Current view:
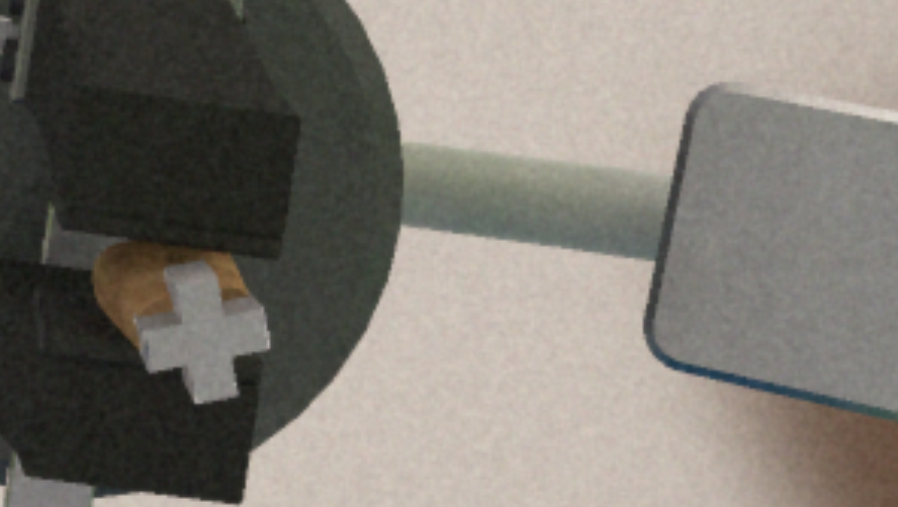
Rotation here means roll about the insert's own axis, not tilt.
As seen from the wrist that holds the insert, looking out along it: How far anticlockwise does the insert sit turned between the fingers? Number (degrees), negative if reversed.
-18.9
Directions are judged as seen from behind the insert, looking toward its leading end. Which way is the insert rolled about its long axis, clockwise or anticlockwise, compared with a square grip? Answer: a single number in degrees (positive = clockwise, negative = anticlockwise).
18.9
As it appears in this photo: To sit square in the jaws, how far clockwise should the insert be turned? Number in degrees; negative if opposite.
18.9
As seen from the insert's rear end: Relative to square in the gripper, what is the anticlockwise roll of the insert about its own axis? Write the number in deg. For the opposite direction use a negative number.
-18.9
